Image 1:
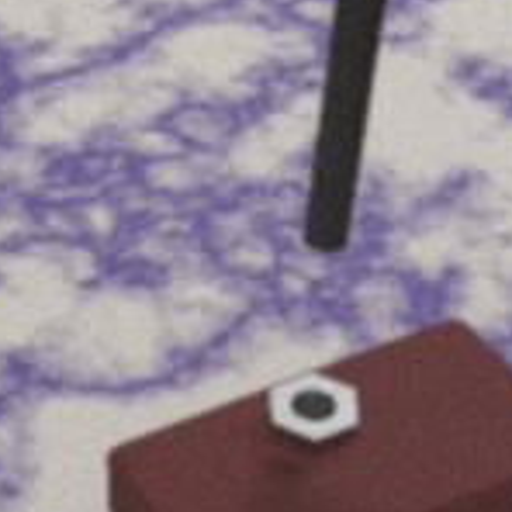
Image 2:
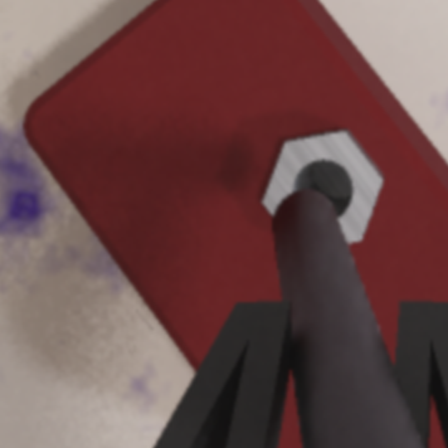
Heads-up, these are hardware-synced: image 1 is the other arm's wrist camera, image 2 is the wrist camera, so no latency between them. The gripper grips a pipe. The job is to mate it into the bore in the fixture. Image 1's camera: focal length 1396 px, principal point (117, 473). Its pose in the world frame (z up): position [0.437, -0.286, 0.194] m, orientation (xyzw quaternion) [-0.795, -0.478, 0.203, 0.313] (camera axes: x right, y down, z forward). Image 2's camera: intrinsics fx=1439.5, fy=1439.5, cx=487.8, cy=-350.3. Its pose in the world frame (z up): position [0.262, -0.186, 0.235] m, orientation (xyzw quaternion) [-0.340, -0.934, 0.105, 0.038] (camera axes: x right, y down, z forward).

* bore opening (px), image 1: (313, 405)
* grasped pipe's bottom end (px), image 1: (325, 241)
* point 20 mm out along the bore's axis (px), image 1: (323, 314)
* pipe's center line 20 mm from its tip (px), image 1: (343, 117)
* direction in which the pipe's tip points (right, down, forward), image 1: [-0.04, 0.80, 0.60]
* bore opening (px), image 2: (322, 191)
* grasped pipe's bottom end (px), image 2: (304, 223)
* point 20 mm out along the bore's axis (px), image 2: (304, 214)
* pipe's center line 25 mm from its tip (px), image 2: (317, 273)
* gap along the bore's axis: 33.1 mm
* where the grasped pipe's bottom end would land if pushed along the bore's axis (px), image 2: (334, 182)
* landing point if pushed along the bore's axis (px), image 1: (308, 398)
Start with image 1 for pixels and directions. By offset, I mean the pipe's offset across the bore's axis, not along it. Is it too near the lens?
No
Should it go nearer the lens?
Yes
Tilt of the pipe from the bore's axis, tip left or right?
left
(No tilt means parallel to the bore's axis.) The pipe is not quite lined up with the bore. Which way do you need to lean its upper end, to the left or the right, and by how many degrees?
To the left, 2°
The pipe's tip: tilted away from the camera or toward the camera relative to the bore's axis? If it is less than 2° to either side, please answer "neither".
toward
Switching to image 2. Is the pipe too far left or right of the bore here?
right
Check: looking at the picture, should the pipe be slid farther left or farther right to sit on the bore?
Farther left
